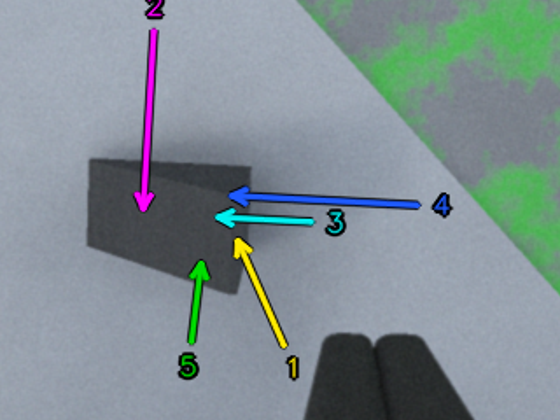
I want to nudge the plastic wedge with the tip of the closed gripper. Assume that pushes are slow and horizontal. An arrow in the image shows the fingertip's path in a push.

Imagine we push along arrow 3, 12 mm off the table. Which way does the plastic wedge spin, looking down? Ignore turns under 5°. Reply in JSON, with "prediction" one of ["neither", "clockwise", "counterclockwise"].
{"prediction": "neither"}
